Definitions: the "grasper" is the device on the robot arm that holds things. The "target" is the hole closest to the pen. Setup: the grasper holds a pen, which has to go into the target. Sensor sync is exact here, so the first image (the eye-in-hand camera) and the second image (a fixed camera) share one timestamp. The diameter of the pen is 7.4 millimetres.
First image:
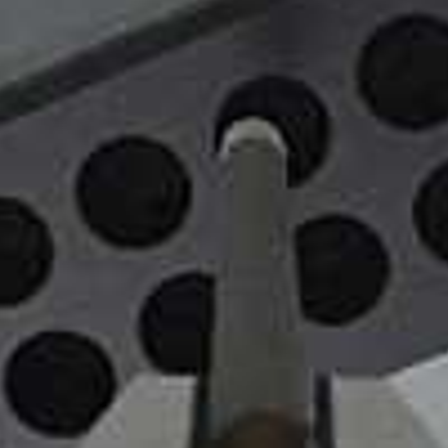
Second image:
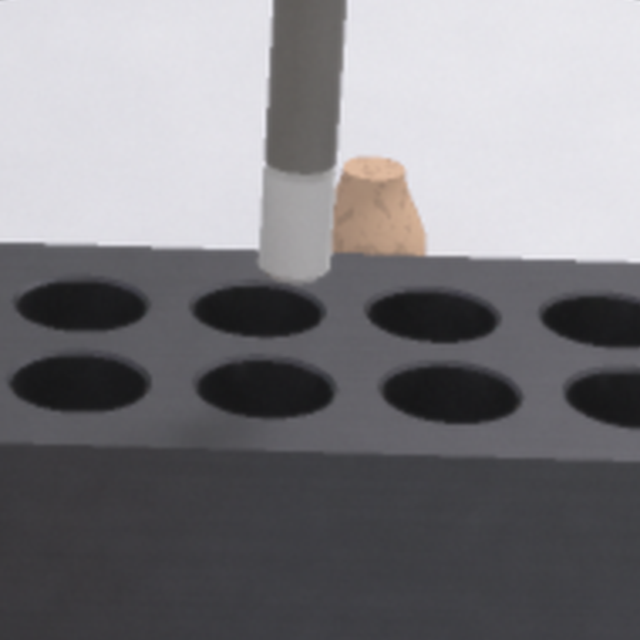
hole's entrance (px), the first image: [273, 134]
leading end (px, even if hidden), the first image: [252, 148]
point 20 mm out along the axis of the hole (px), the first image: [275, 164]
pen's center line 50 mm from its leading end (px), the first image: [255, 245]
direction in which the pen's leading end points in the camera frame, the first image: [-0.01, -0.31, 0.95]
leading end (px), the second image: [293, 273]
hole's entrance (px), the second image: [265, 385]
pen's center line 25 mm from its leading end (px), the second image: [307, 44]
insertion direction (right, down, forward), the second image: [-0.05, 0.94, 0.33]
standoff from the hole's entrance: 13.8 mm
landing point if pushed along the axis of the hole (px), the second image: [286, 394]
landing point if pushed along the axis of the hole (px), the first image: [252, 127]
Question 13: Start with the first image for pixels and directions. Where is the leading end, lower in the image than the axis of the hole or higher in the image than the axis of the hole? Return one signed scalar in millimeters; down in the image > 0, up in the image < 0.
-0.8
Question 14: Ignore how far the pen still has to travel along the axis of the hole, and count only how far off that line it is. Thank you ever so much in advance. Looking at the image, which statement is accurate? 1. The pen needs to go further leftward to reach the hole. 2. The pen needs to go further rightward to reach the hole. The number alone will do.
2
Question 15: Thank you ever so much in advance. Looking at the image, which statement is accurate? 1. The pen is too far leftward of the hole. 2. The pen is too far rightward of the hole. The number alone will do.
1
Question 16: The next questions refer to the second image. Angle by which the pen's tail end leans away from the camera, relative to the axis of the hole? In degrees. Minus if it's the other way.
0
